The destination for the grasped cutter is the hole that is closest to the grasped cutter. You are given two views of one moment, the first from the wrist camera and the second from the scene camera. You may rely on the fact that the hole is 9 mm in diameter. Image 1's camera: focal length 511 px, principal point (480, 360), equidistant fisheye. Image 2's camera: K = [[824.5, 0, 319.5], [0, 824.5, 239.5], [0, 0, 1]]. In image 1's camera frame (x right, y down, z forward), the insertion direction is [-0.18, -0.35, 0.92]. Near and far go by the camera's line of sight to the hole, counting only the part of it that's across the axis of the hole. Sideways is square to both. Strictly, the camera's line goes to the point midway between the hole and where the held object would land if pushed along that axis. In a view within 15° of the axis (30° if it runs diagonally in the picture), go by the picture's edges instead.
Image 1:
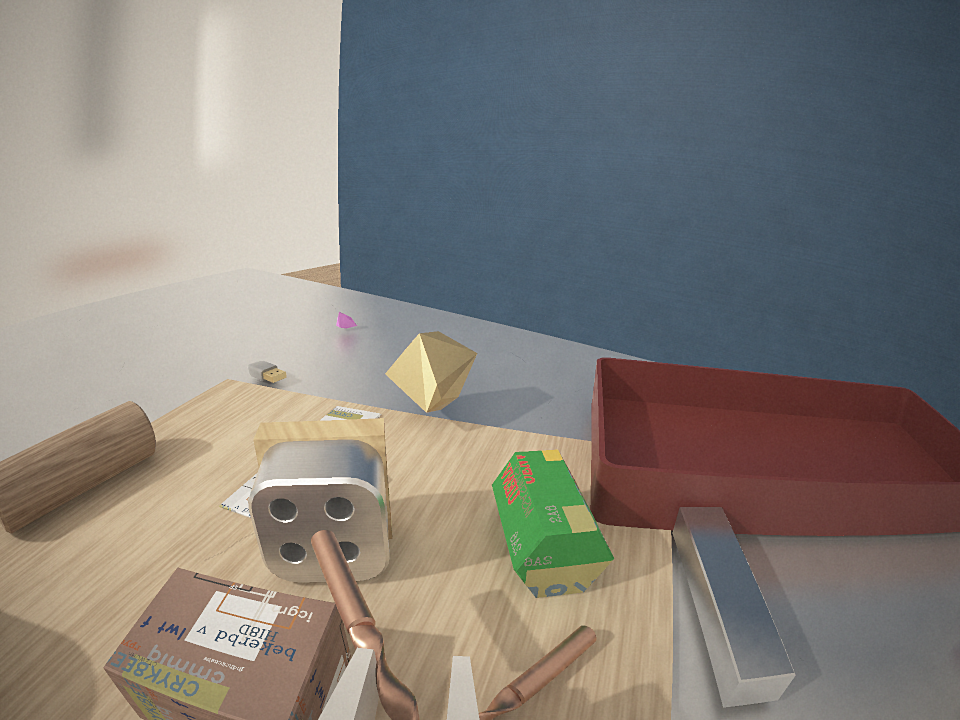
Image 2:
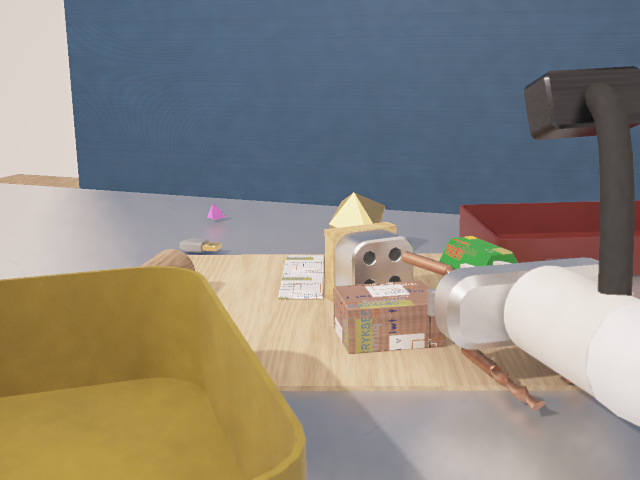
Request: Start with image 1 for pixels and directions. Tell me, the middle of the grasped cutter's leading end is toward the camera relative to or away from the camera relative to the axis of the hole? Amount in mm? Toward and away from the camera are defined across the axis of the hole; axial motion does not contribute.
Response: toward, 2.7 mm

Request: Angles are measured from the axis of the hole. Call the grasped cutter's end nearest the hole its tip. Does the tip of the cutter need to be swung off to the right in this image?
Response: Yes.

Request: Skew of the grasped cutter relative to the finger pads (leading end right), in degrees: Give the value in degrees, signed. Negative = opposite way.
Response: -31

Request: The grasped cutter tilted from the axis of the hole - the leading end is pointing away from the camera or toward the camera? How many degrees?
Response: toward, 1°

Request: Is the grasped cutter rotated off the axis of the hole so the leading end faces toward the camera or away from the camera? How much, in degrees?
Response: toward, 1°

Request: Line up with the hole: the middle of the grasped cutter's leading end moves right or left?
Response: right

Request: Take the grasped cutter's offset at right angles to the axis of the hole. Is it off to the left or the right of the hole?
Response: left
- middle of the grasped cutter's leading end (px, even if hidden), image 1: (322, 537)
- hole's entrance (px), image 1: (339, 509)
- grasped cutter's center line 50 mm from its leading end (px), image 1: (387, 680)
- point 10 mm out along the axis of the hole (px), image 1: (337, 528)
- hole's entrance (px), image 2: (395, 254)
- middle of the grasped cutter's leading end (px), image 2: (405, 256)
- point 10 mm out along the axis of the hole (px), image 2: (403, 258)
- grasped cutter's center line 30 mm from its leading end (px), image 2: (443, 269)
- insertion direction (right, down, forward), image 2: [-0.42, -0.21, 0.88]
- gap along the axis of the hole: 18.2 mm
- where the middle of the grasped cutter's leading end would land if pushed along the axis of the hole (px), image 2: (390, 249)
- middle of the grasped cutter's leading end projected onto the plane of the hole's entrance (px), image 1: (326, 500)
